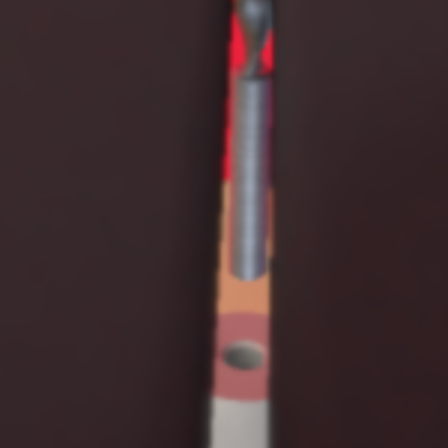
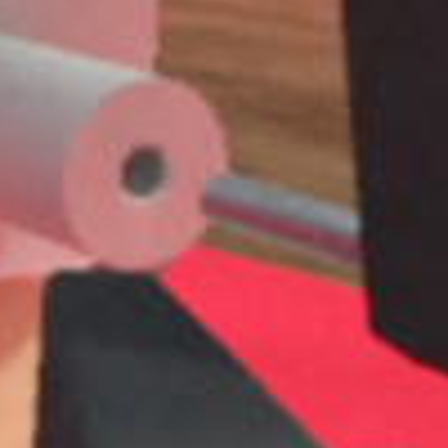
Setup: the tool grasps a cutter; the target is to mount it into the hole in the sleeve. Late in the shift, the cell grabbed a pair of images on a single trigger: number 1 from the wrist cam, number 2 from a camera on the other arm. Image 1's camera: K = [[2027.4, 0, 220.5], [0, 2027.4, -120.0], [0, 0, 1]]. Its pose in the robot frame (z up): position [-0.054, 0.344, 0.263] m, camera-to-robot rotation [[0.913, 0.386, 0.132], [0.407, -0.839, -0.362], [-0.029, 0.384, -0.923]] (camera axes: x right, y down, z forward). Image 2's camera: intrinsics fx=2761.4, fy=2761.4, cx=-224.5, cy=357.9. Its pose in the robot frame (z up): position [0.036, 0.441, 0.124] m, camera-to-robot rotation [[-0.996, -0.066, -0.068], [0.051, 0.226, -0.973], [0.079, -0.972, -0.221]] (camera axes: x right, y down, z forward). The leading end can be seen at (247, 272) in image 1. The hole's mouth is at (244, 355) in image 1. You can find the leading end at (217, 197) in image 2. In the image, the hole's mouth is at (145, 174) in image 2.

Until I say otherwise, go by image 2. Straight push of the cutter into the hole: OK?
Yes. It's lined up and straight, so slide it straight in.
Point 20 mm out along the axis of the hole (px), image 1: (249, 183)
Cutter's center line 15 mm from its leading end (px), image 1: (250, 140)
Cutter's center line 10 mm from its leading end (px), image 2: (298, 222)
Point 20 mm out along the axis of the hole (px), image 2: (300, 223)
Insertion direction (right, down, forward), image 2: [-0.43, -0.23, 0.87]
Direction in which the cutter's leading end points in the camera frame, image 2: [-0.44, -0.23, 0.87]
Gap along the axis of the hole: 9.8 mm
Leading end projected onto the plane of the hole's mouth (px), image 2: (145, 174)
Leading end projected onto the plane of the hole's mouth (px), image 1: (244, 355)
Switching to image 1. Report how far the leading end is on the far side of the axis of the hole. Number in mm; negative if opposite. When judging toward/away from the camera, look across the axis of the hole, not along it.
0.0
